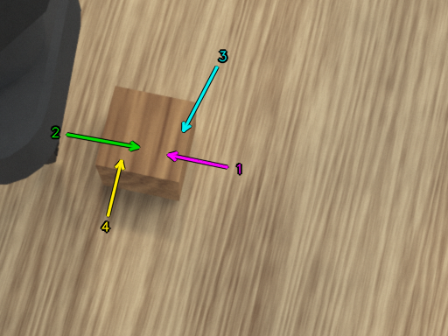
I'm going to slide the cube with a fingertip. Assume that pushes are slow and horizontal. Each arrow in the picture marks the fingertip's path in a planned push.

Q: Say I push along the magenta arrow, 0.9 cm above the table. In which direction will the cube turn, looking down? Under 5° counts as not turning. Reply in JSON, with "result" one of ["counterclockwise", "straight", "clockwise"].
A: {"result": "straight"}
